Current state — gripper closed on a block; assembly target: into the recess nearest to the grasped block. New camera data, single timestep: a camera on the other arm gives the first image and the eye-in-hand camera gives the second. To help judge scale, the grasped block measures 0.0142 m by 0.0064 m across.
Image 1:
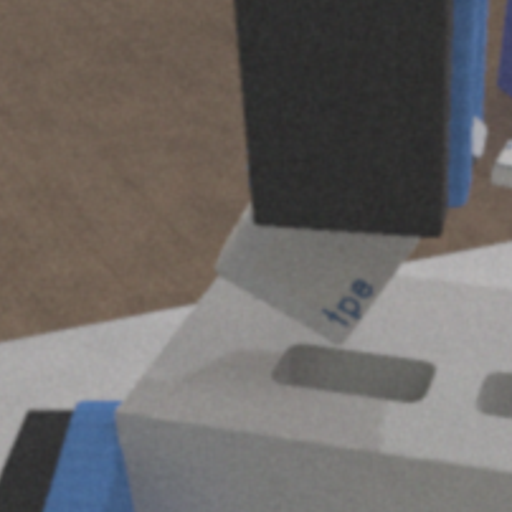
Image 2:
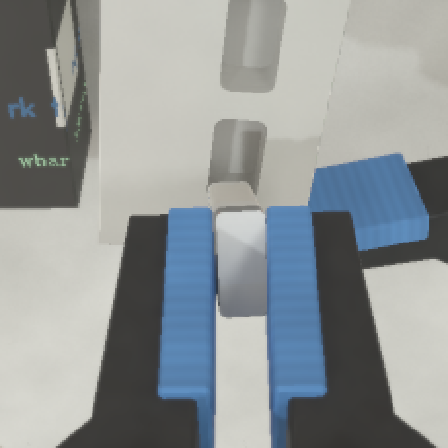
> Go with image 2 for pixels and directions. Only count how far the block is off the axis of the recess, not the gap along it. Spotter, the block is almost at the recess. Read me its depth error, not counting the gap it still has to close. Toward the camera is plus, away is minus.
-6.8 mm
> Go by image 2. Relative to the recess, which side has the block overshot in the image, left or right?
Left
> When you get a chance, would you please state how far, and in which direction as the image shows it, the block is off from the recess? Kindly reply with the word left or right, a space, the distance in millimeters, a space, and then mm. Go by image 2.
left 1.0 mm
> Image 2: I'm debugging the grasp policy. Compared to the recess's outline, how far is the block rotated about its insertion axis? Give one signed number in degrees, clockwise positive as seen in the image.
-7°
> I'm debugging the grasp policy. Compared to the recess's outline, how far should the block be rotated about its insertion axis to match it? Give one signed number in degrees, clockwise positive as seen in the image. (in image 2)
7°
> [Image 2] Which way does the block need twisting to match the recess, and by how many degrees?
Clockwise, 7°
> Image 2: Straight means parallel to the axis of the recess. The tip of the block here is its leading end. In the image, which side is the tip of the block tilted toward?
Left
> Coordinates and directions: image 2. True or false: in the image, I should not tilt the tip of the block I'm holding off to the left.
True
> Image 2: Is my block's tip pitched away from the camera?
Yes.
